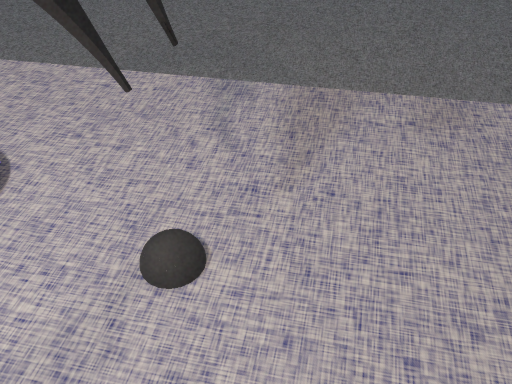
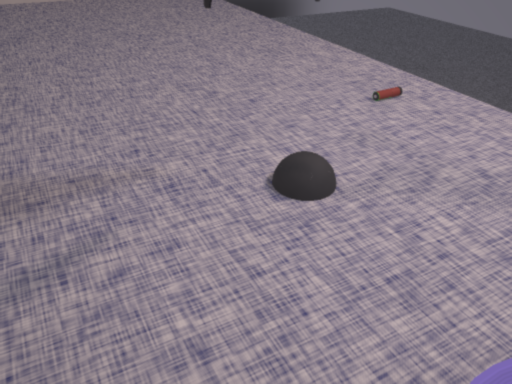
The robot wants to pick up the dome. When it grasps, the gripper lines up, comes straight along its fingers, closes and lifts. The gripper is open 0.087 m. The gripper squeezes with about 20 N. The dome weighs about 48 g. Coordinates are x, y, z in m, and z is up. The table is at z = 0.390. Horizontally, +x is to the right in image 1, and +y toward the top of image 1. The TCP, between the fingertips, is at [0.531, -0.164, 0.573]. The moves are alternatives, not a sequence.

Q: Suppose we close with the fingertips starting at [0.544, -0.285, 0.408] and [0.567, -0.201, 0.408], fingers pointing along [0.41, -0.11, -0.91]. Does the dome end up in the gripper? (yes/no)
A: no

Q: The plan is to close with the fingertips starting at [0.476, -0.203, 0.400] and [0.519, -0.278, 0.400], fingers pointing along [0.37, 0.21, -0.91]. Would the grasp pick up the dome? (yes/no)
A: no
